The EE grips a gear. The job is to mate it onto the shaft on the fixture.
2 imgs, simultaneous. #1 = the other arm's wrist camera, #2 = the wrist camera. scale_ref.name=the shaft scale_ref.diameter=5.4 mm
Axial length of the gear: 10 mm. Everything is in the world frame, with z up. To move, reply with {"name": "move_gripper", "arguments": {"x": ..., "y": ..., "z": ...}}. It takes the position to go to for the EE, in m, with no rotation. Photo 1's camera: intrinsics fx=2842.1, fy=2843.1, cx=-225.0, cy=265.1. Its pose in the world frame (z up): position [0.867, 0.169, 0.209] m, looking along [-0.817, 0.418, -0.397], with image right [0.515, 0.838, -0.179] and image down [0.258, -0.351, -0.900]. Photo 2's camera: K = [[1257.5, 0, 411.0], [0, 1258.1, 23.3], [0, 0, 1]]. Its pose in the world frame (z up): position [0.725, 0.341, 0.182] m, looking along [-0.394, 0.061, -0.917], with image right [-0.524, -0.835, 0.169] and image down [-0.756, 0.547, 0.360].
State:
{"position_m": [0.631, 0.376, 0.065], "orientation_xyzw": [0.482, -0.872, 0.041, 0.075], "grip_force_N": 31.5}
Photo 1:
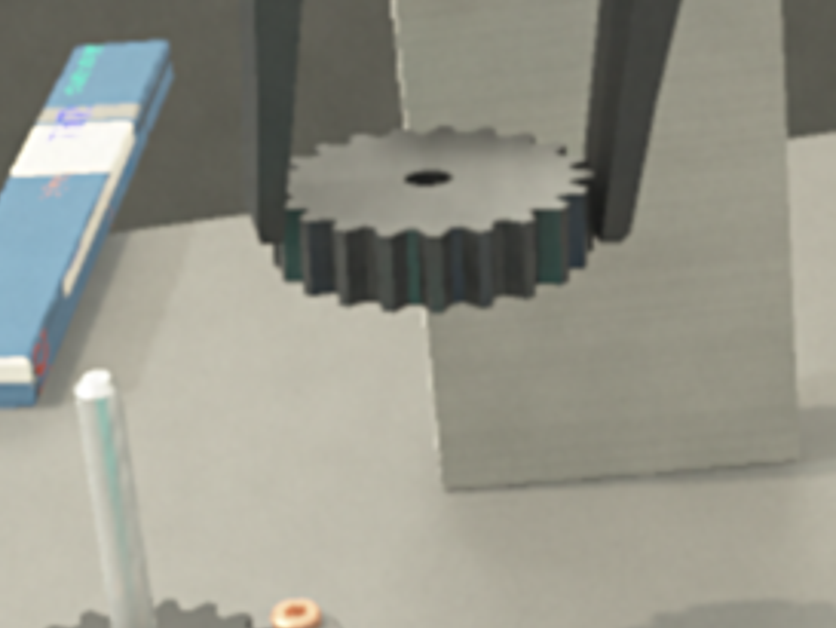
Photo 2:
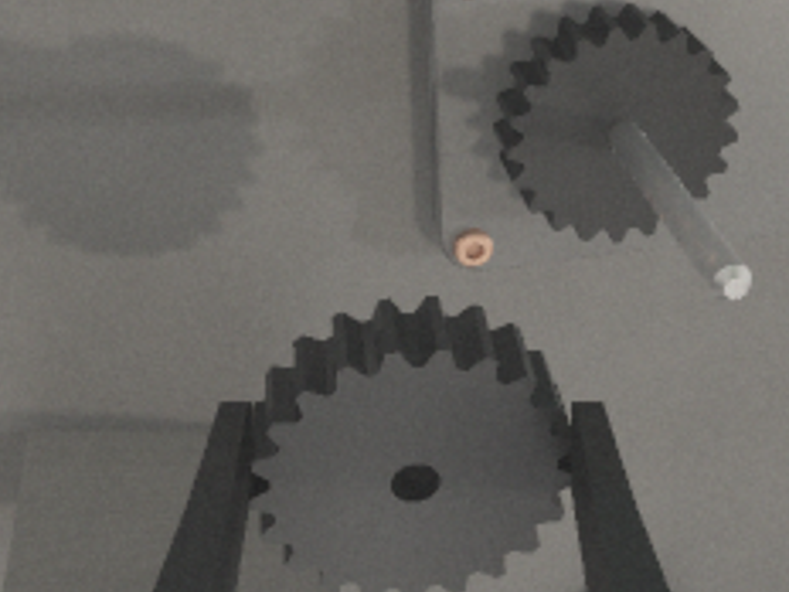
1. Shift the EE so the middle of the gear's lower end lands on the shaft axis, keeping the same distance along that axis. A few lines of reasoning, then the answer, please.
Now at [0.631, 0.376, 0.065]
Move by [-0.012, -0.042, 0.000]
x: 0.631 - 0.012 = 0.619
y: 0.376 - 0.042 = 0.334
z: 0.065 + 0.000 = 0.065
So: {"name": "move_gripper", "arguments": {"x": 0.619, "y": 0.334, "z": 0.065}}
